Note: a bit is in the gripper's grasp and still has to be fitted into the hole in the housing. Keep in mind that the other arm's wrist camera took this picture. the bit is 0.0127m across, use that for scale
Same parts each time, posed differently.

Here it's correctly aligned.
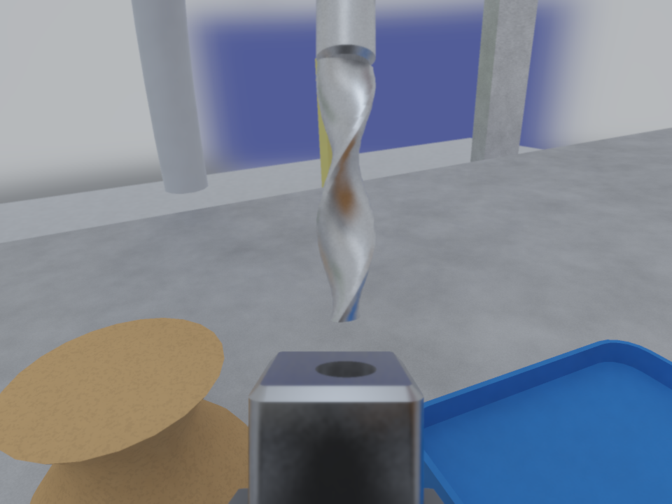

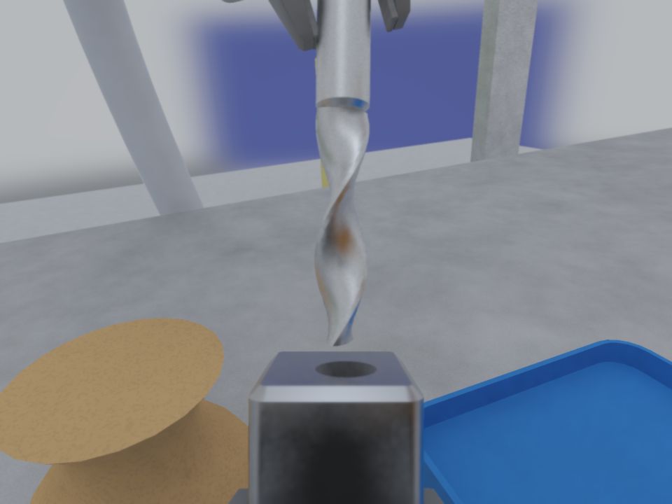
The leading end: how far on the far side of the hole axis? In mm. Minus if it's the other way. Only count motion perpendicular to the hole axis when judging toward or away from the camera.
+10

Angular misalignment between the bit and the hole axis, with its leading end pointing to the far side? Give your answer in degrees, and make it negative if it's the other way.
+1.0

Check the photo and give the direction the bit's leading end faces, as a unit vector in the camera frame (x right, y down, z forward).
[-0.01, 1.00, 0.01]

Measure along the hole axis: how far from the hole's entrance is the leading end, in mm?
4 mm

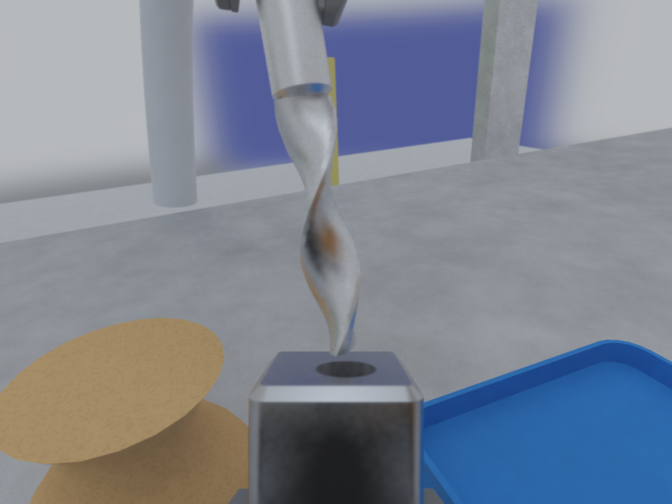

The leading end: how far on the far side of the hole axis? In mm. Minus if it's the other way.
+5

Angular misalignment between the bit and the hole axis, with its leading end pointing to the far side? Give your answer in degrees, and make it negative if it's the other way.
+6.4

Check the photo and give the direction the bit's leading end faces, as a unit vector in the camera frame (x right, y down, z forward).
[0.16, 0.98, 0.09]

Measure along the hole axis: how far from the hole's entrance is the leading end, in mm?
4 mm

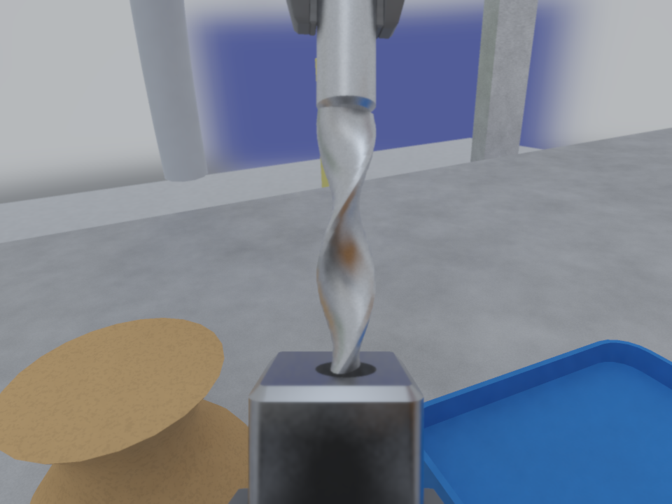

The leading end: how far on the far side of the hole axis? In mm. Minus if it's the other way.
0

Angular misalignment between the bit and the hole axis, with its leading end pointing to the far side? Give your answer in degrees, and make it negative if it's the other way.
0.0

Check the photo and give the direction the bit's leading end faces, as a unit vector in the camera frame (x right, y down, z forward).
[0.00, 1.00, -0.01]

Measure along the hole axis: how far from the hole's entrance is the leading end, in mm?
1 mm

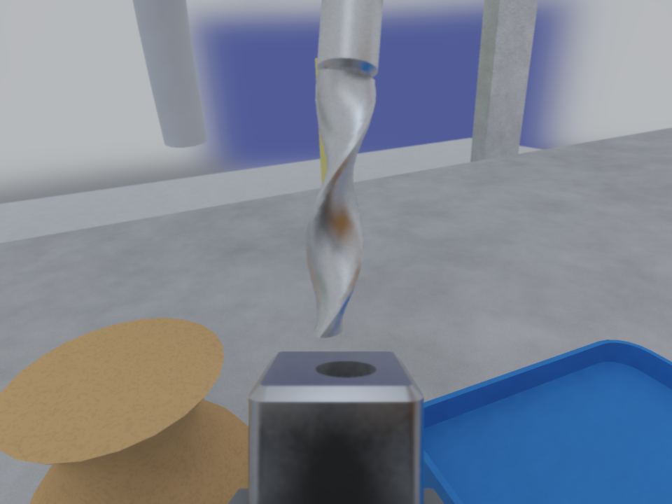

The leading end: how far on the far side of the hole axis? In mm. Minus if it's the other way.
+2

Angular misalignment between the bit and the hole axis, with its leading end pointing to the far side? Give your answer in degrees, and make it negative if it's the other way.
+4.1

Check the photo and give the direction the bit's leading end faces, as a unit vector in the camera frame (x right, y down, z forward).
[-0.07, 1.00, 0.06]

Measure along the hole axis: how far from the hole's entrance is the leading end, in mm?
8 mm

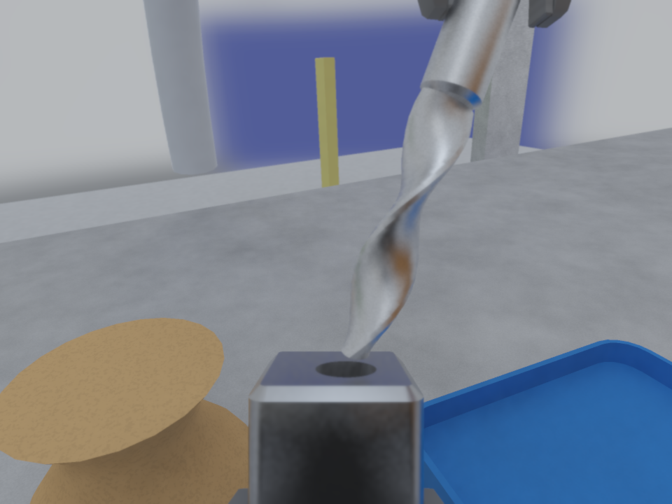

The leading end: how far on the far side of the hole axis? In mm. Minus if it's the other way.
-2

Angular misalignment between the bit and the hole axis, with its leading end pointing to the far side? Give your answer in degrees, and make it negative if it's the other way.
+3.2

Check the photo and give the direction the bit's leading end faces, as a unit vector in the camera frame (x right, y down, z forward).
[-0.34, 0.94, 0.05]

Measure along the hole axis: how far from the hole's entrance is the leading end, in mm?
4 mm
